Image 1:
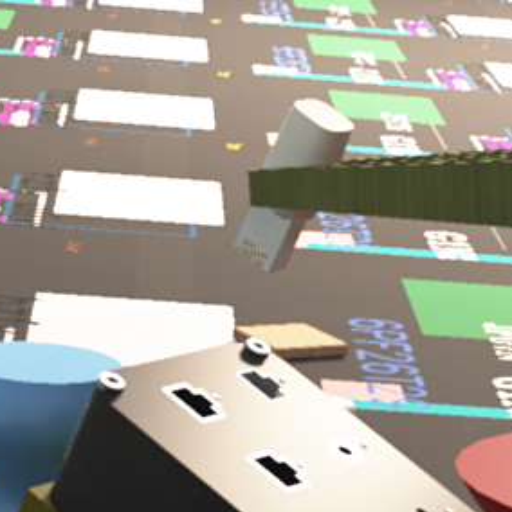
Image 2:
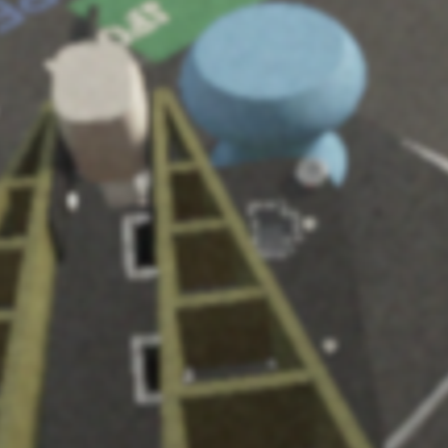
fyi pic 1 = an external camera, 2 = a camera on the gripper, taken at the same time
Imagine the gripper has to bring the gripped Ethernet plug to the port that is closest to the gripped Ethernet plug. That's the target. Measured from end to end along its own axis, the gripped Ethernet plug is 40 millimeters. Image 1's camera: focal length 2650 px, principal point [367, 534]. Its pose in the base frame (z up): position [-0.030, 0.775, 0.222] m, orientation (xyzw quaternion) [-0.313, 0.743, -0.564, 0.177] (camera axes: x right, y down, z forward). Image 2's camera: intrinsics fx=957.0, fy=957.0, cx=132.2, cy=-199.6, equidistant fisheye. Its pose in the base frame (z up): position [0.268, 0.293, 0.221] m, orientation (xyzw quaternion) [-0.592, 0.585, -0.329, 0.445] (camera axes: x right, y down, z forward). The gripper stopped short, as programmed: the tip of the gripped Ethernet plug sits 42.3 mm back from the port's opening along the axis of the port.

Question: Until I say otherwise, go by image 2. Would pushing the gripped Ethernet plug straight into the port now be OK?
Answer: Yes. It's lined up and straight, so slide it straight in.
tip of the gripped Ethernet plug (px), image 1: [258, 258]
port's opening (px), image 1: [194, 402]
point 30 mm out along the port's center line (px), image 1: [239, 301]
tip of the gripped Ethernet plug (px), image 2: [124, 176]
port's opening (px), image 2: [147, 245]
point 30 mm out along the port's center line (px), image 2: [131, 199]
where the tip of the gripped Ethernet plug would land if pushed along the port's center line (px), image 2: [147, 244]
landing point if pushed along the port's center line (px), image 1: [193, 402]
